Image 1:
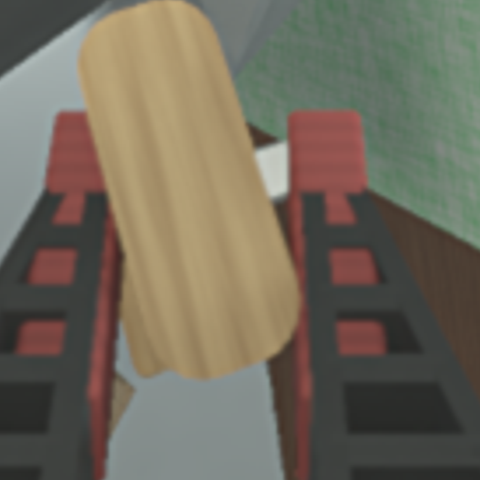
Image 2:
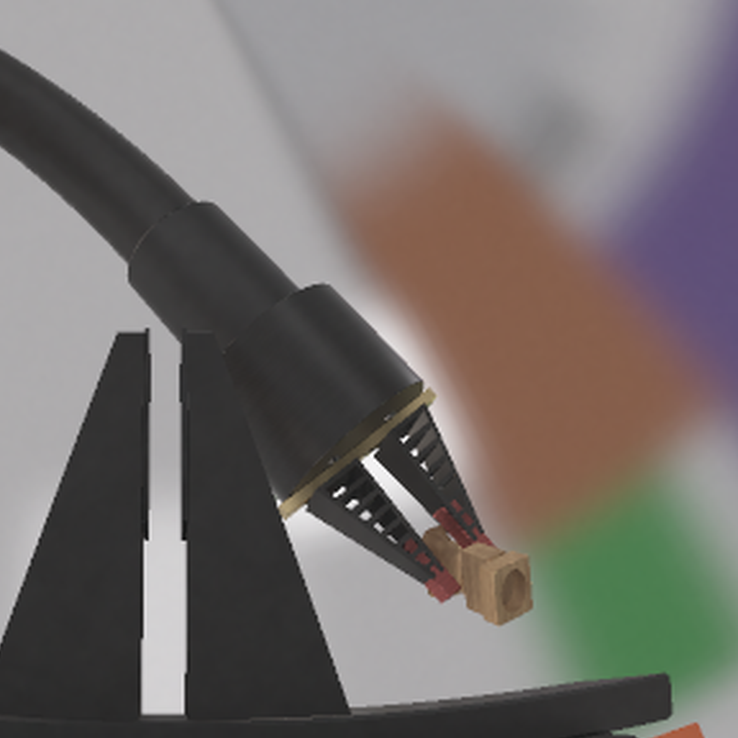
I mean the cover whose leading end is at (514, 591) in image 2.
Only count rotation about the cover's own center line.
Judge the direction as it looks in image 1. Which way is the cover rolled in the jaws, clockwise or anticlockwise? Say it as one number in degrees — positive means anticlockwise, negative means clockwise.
19

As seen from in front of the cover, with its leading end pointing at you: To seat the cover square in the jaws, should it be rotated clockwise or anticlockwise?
Anticlockwise

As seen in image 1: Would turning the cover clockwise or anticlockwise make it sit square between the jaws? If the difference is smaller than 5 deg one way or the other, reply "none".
Clockwise

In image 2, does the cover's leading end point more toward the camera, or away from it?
Toward

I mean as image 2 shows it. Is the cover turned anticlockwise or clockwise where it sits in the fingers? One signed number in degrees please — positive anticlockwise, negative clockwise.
-19
